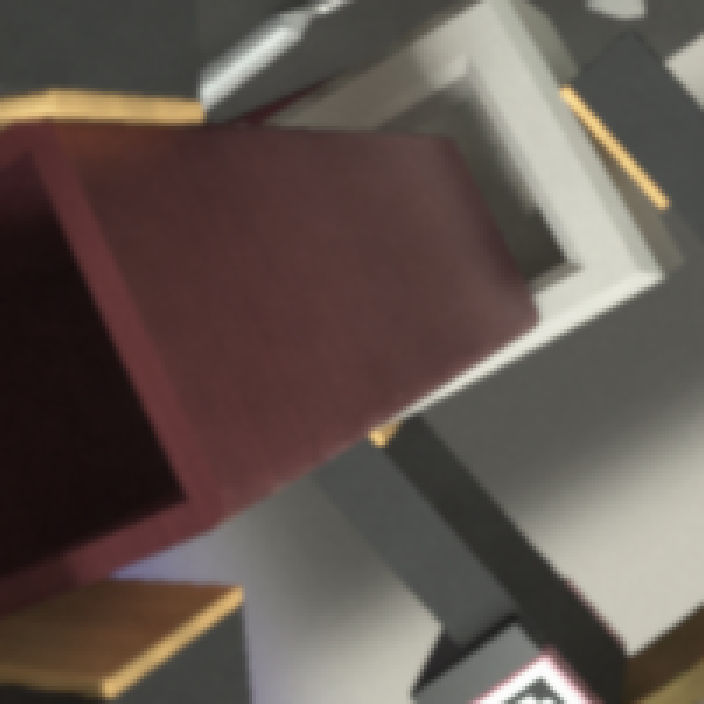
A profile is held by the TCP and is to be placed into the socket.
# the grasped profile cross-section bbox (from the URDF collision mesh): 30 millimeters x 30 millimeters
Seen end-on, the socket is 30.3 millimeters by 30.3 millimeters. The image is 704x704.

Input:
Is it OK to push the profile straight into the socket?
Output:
No. Turn the profile 2° counterclockwise, as seen from its rear end. Shift the profile 7.4 mm up in the image and 3.0 mm closer to the camera. Then push it straight in.

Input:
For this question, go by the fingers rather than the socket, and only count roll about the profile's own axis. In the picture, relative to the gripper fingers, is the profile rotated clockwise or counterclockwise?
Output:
It's rotated counterclockwise.

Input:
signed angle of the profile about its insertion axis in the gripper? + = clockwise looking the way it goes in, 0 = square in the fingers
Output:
-23°
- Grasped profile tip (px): (405, 273)
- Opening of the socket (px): (422, 218)
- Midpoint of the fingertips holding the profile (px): (95, 359)
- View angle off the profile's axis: 18°
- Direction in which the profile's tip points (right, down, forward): [0.33, -0.05, 0.94]
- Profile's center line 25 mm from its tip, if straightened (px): (347, 286)
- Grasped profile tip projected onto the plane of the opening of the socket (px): (409, 273)
